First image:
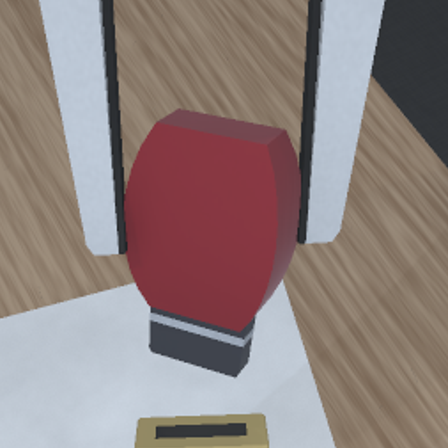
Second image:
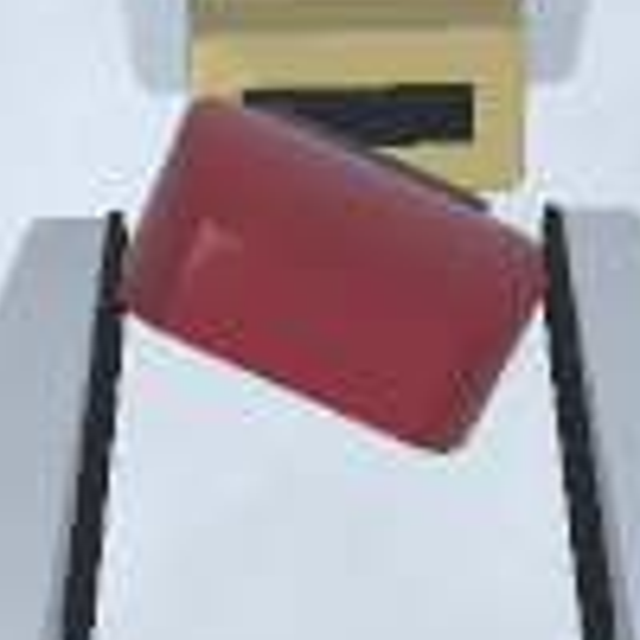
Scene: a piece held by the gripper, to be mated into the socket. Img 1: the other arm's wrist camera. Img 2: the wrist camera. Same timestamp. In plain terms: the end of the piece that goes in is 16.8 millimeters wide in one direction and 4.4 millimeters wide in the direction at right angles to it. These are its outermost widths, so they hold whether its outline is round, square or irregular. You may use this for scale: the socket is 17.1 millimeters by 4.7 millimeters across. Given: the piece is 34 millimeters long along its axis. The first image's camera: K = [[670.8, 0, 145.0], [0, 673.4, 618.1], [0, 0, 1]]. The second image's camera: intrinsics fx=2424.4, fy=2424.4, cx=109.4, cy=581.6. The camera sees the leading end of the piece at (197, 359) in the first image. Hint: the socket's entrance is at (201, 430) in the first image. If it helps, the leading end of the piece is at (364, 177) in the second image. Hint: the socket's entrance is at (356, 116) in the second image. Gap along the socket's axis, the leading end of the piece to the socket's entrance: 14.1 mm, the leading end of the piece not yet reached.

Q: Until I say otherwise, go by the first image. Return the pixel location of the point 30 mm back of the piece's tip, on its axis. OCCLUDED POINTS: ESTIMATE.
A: (217, 157)

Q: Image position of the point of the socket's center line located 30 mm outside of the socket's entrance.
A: (199, 257)

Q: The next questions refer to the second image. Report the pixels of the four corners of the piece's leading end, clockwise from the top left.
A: (270, 101), (483, 198), (457, 252), (246, 156)

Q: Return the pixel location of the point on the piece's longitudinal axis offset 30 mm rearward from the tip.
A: (316, 315)

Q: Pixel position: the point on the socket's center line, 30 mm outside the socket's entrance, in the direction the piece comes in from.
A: (360, 282)

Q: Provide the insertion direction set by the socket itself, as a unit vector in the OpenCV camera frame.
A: [0.08, -0.51, 0.85]

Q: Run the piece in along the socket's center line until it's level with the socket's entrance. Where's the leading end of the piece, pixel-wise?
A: (362, 105)

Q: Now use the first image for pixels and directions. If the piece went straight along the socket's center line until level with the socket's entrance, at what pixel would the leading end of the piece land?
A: (198, 433)

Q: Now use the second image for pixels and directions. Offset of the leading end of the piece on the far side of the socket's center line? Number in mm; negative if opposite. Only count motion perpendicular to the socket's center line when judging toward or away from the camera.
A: -1

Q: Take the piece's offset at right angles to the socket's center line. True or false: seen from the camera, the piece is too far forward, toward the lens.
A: True

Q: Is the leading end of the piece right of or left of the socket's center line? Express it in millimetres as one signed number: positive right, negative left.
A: 0

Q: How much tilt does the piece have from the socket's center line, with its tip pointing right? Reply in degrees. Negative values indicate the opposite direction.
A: 6

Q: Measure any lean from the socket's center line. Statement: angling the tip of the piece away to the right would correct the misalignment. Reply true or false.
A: false

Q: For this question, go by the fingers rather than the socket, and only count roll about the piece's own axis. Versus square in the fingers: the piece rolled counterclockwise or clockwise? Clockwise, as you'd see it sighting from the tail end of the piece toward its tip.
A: Clockwise

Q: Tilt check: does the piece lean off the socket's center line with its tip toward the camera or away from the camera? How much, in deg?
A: Away, 7 deg

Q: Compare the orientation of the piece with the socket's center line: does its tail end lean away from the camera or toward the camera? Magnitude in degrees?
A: Toward, 7 deg

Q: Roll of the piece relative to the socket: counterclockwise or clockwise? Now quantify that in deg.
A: Clockwise, 24 deg

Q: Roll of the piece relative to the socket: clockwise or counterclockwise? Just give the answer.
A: Clockwise

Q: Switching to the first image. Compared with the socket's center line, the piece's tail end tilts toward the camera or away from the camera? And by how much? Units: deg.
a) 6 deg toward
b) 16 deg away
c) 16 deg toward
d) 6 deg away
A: a
